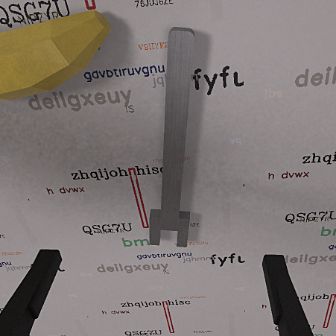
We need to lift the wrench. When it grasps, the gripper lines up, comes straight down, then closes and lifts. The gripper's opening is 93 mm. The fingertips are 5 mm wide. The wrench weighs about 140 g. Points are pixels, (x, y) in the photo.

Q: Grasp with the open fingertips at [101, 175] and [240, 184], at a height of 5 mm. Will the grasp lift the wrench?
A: Yes.
